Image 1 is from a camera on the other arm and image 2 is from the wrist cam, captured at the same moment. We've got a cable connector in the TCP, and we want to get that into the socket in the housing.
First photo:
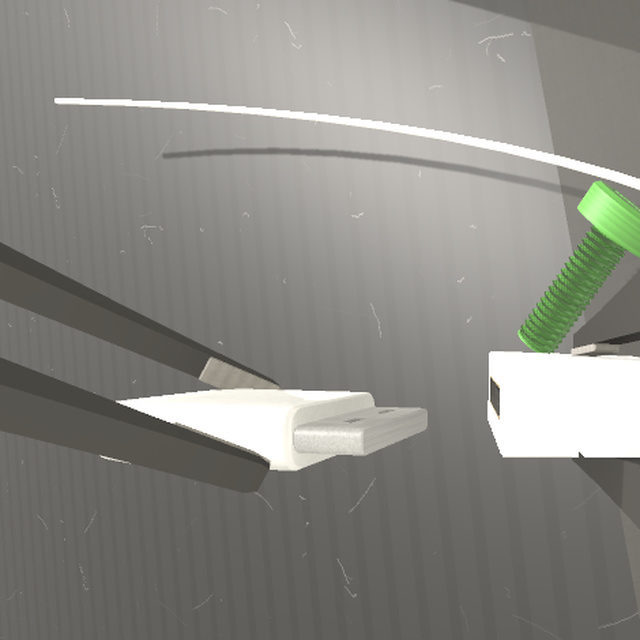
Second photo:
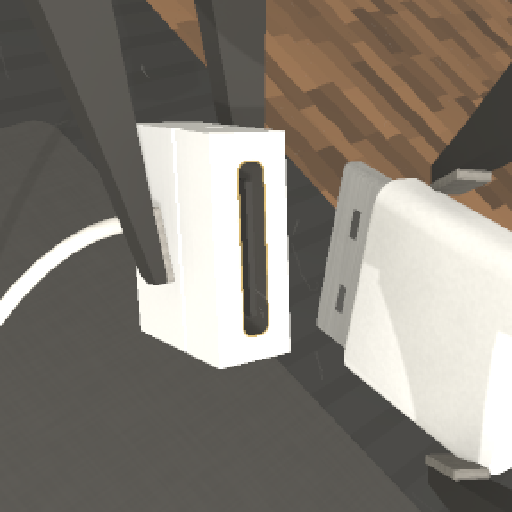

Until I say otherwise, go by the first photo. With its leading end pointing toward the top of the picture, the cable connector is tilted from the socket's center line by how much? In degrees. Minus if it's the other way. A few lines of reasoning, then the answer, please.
Leading end at [399, 429]
30 mm back along its center line: [238, 423]
If it were straight, that would be at [213, 426]
The difference has a component of 2.1 px toward the top of the picture
At about 5.77 px/mm, that's 2.1 / 5.77 = 0.4 mm
Its tail end leans asin(0.4 / 30) = 1° that way, so its leading end points toward the bottom of the picture
So: -1
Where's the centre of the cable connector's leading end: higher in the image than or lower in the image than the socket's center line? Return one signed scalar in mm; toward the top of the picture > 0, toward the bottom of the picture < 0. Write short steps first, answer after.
Leading end at [399, 429], socket at [494, 395]
Gap along the axis ≈ 16.5 mm
Pushed straight in, it lands at [494, 430]
Its miss has a component of 35.1 px toward the bottom of the picture
Scale that way ≈ 5.5 px/mm
Offset = 35.1 / 5.5 = 6.4 mm
So: -6.4
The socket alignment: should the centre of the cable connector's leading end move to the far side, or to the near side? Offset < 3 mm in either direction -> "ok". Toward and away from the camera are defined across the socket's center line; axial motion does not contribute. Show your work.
The first photo: leading end at [399, 429], socket at [494, 395]
The second photo: leading end at [338, 247], socket at [253, 250]
Let g be the gap along the axis, d the offset away from the first photo's camera, and s the offset downward in the first photo
s ≈ 6.4 mm
In the first photo it looks 16.4 mm out along the axis: 1.0 g + 0.06 d = 16.4
In the second photo it looks -4.5 mm across the axis (down is positive): 0.88 d - 0.47 s = -4.5
Solving: g = 16.5 mm, d = -1.7 mm
So: ok
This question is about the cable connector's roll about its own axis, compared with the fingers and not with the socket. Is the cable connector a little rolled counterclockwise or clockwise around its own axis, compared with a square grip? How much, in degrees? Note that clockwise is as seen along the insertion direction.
Counterclockwise, 13°
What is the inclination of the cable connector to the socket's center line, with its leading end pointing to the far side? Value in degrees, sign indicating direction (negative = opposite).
-16
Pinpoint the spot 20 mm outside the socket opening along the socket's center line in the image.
[381, 392]
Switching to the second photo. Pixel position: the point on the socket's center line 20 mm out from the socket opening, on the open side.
[321, 270]
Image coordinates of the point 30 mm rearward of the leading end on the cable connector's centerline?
[463, 333]
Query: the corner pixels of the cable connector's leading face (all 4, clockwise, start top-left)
[343, 161], [364, 160], [334, 323], [314, 328]
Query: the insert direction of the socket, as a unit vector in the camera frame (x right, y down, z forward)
[-0.70, -0.21, 0.69]
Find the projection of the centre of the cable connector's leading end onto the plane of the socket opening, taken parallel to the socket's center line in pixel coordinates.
[282, 233]
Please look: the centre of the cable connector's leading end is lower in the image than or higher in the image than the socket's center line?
Higher
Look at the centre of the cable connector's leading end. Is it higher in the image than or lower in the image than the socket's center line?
Higher
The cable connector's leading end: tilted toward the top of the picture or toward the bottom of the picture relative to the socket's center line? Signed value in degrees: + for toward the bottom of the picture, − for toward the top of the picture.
-15
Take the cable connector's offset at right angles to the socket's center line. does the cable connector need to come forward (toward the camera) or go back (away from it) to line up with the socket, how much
forward, 4.9 mm
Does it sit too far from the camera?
Yes.
